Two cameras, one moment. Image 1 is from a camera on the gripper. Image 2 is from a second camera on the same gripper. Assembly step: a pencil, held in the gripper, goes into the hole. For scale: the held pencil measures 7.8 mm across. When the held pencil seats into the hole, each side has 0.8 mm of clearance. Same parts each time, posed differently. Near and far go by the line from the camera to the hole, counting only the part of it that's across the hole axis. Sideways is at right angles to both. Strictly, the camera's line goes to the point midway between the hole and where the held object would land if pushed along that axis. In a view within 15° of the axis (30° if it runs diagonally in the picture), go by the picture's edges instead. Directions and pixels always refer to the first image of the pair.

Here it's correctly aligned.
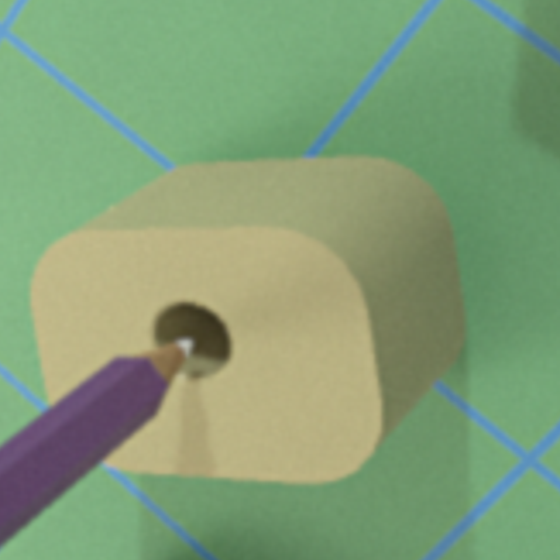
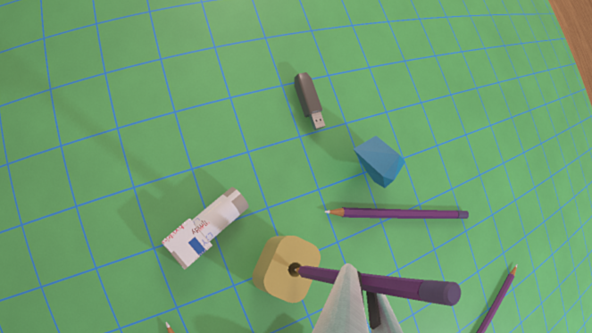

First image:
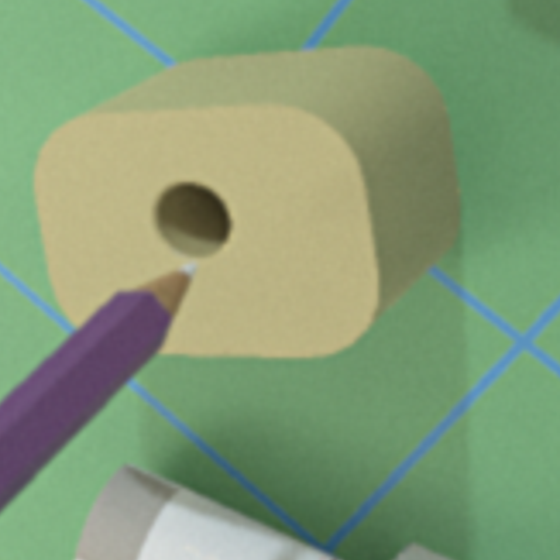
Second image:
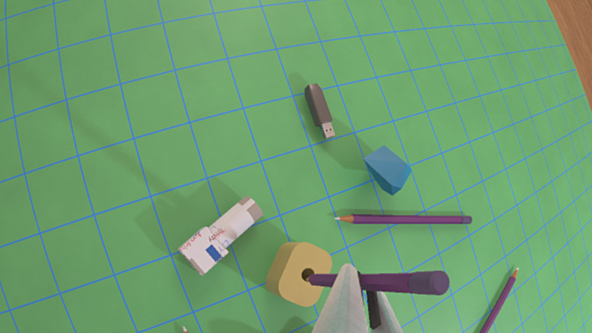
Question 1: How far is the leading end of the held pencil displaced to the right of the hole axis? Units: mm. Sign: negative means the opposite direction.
4.1
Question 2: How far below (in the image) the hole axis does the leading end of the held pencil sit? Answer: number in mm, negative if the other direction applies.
2.0
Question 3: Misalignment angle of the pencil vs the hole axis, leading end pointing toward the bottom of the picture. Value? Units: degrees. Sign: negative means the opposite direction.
-6.5
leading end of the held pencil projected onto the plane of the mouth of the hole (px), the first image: [223, 244]
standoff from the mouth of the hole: 8.6 mm

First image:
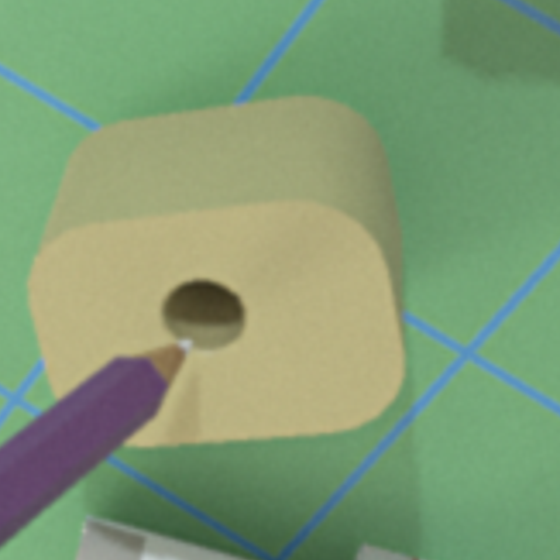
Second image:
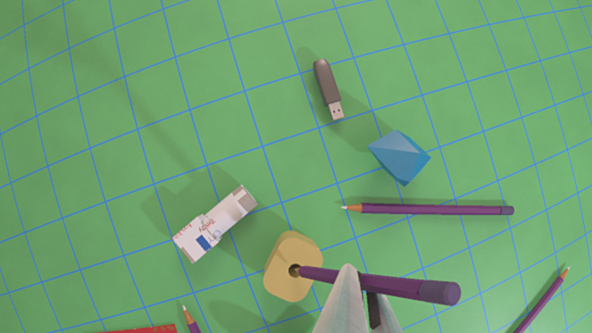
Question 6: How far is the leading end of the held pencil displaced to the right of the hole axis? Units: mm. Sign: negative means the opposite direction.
-1.2
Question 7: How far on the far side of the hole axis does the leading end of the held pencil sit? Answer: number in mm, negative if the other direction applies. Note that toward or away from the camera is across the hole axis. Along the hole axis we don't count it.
1.4
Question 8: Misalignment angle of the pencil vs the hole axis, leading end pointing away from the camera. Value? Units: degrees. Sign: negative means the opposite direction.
4.9
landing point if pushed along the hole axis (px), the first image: [192, 325]
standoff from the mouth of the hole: 4.3 mm

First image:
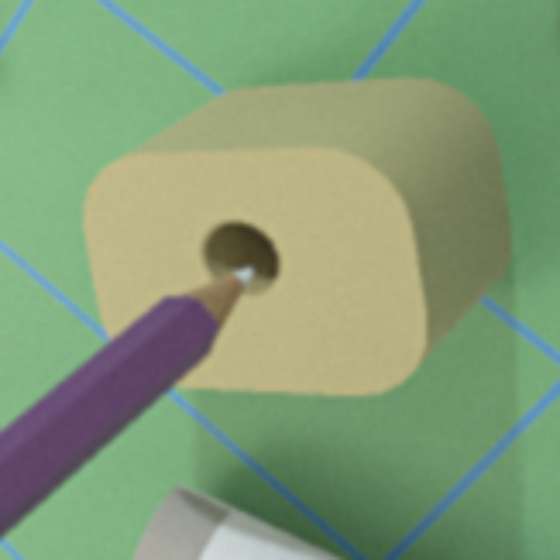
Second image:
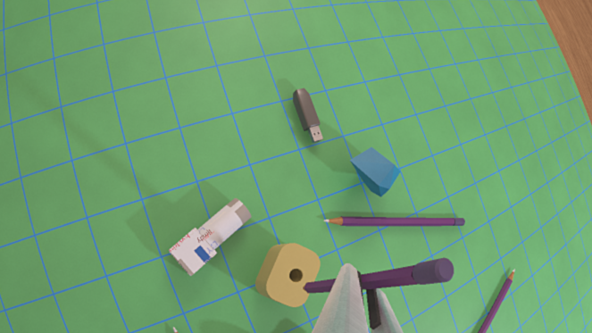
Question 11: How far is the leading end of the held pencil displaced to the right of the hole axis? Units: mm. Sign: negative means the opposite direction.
6.1
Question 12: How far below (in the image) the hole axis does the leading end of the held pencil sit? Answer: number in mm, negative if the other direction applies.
-4.9
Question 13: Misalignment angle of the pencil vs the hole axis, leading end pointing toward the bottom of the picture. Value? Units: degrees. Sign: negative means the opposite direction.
-5.1
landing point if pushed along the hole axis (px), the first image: [294, 235]
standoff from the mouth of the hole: 13.0 mm

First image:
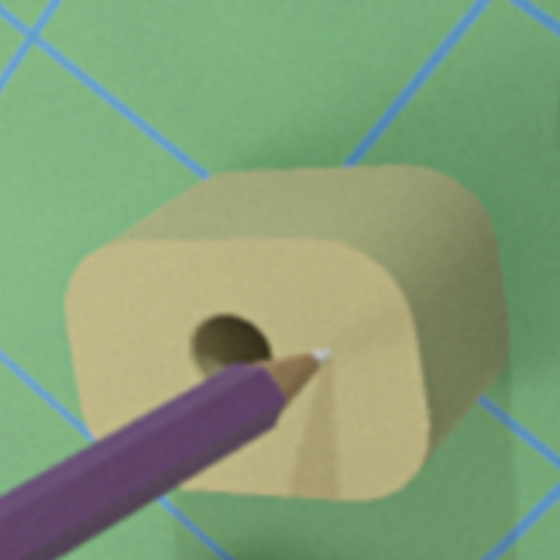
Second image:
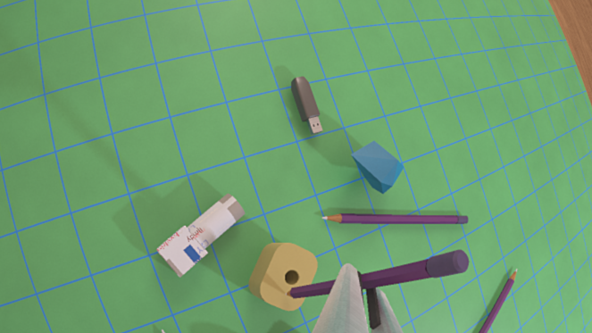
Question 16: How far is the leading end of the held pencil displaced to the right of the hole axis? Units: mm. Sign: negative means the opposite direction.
10.8
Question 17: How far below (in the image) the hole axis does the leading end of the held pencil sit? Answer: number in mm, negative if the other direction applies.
-3.5
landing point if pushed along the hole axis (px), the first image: [328, 351]
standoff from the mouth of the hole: 0.2 mm

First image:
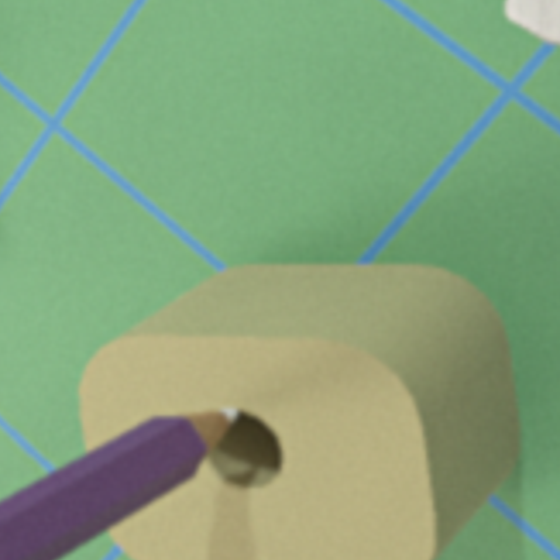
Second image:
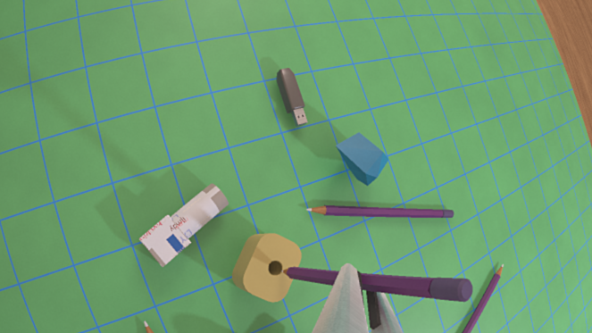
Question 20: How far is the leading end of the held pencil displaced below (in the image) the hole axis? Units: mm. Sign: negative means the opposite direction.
-3.9
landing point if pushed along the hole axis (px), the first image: [234, 411]
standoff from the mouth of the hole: 0.2 mm
